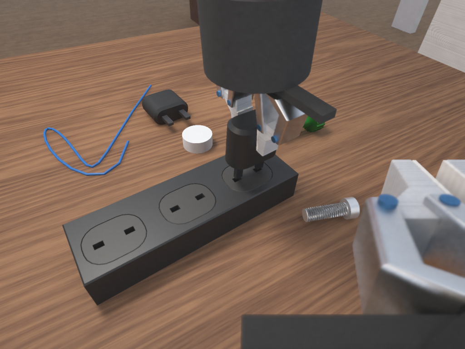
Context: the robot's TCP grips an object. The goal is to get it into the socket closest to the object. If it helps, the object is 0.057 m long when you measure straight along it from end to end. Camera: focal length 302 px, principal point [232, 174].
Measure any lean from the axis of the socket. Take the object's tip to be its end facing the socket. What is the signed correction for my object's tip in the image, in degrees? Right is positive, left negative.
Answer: 3°
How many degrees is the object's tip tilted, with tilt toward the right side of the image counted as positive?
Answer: -3°
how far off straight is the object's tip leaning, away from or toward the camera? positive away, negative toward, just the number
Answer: +2°
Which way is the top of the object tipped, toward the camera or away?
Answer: toward
